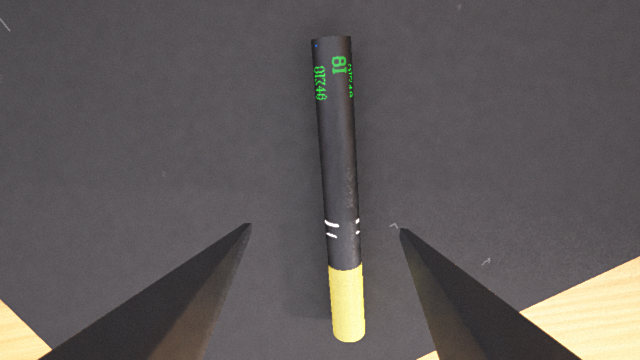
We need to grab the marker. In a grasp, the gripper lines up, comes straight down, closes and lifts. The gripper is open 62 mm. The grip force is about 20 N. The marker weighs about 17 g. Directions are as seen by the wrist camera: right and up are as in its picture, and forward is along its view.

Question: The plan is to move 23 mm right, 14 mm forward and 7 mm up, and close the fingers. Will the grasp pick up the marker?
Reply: Yes
